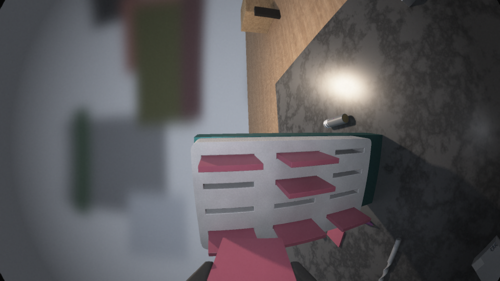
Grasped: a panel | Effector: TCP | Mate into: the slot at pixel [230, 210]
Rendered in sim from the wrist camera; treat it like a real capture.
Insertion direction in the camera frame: [-0.19, -0.13, 0.97]
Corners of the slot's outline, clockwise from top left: (205, 209), (254, 206), (254, 211), (206, 214)
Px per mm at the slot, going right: 1.4
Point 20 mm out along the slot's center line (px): (232, 226)
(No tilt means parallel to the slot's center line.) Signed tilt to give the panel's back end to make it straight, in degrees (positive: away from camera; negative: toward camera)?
+14°
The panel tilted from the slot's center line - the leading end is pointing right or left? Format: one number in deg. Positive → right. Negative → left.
9
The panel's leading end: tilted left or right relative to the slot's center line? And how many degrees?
Right, 9°
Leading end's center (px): (252, 240)
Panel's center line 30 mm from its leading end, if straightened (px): (265, 278)
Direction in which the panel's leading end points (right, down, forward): [0.01, 0.07, 1.00]
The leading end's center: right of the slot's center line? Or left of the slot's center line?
Right
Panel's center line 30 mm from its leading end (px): (251, 270)
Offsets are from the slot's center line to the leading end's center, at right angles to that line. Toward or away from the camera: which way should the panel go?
Toward the camera
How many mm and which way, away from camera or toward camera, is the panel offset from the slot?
6.2 mm away from the camera.
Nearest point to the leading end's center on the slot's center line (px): (234, 236)
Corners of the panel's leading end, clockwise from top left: (222, 237), (281, 237), (281, 242), (223, 242)
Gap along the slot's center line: 30.7 mm
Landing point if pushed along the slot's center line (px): (244, 214)
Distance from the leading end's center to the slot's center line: 11.0 mm
